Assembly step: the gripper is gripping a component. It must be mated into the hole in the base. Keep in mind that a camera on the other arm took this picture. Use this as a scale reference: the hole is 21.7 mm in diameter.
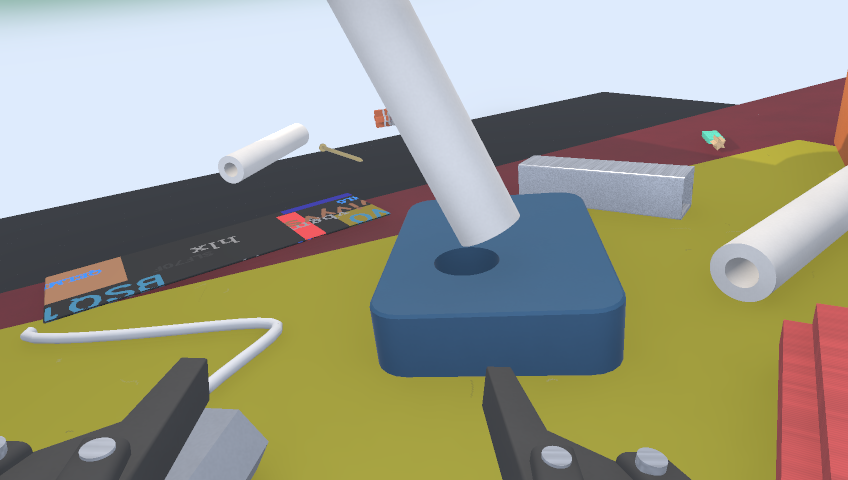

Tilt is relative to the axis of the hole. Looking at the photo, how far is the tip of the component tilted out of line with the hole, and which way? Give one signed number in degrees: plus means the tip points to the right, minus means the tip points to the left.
23°
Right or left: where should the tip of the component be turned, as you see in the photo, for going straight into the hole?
left
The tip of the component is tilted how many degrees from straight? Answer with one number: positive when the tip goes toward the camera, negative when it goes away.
+7°
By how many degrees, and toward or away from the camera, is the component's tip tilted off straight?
7 degrees, toward the camera.
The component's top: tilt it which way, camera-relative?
Toward the camera.
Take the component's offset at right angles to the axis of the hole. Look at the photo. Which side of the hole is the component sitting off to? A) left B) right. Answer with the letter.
B
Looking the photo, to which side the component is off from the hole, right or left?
Right
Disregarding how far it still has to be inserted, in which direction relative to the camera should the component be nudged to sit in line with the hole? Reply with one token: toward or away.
away
